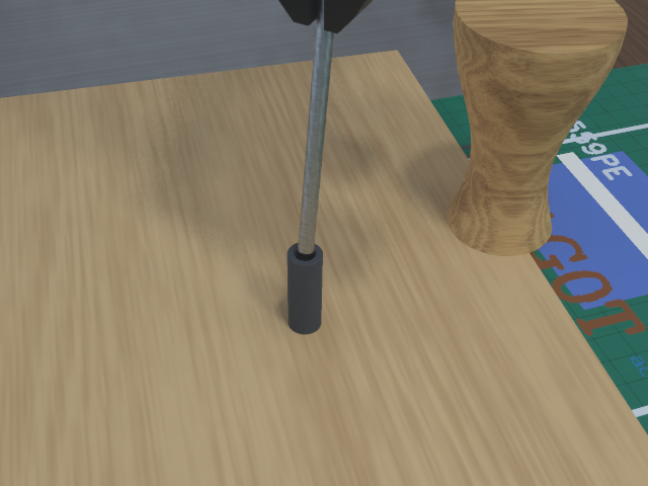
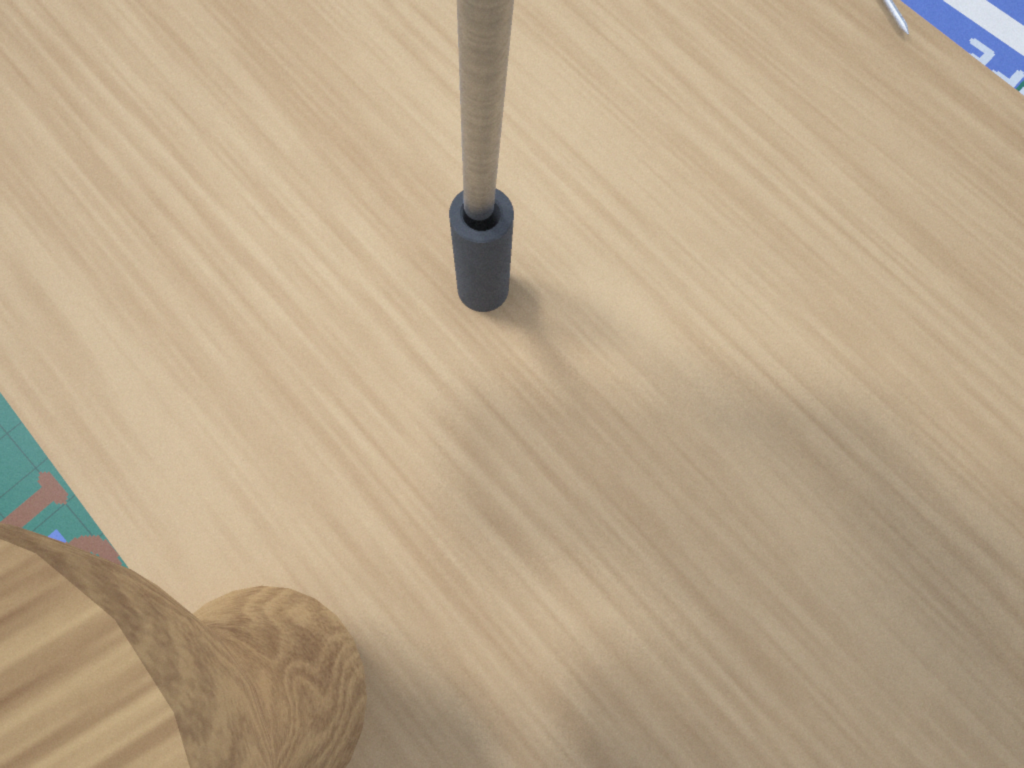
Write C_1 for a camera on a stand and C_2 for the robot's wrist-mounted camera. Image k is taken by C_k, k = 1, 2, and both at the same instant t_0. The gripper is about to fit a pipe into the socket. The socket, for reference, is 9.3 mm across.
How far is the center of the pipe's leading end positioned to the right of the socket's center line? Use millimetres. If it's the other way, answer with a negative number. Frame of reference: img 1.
0
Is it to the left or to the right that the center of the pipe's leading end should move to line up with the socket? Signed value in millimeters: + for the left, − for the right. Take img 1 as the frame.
0
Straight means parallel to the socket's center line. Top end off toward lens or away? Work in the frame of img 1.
away
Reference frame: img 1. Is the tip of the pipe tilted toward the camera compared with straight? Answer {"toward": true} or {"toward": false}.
{"toward": true}
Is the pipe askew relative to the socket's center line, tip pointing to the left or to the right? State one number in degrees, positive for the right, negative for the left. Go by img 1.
-4
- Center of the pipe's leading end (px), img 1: x=305, y=249
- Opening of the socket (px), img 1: x=305, y=252
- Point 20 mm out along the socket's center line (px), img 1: x=305, y=218
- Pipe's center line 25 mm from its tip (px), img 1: x=310, y=199
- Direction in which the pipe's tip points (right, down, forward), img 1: [-0.08, 0.85, 0.51]
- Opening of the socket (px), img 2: x=481, y=212
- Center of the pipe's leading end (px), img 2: x=478, y=205
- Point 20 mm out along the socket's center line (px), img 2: x=480, y=164
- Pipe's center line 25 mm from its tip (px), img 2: x=480, y=163
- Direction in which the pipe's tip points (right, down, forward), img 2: [-0.05, 0.09, 0.99]
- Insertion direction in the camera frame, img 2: [-0.03, 0.28, 0.96]
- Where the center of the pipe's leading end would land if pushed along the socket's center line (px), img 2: x=479, y=211
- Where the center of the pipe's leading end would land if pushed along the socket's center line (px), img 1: x=305, y=253
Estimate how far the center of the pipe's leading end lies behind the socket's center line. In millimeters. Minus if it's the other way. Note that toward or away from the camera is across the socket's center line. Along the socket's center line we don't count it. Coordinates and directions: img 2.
0
